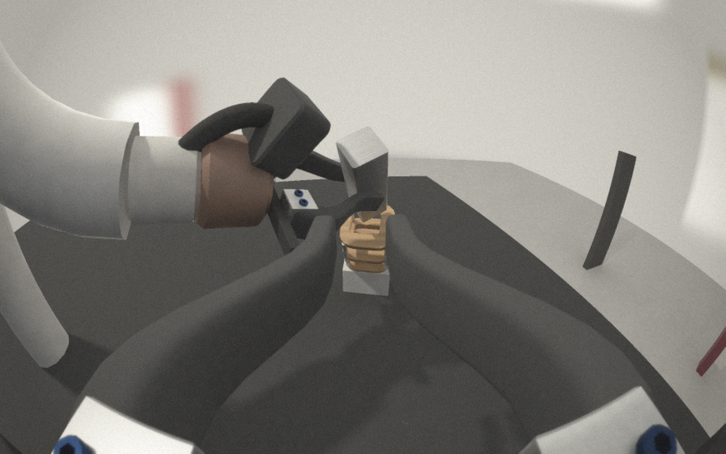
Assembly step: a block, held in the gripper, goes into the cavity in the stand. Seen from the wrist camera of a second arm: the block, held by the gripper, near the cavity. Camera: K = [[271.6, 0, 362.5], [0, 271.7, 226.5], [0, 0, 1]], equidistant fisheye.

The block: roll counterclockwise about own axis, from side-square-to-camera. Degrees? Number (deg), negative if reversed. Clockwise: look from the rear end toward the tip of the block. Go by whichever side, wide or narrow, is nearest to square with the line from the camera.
+24

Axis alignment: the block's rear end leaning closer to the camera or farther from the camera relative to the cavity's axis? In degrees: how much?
closer, 13 deg

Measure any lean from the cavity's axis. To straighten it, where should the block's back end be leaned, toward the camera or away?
It should be leaned away from the camera.

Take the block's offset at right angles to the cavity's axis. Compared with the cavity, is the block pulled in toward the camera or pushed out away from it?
Pushed out

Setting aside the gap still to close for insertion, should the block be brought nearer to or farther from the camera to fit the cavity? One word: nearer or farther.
nearer

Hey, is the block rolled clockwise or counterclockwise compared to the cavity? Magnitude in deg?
counterclockwise, 36 deg

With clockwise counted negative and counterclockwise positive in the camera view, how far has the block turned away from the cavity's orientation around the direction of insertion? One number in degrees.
+36°

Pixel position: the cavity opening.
(365, 221)

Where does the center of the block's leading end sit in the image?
(368, 205)

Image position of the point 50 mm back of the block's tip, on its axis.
(365, 177)

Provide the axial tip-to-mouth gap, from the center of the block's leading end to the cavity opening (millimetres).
21 mm

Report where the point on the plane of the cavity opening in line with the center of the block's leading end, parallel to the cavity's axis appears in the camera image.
(368, 218)
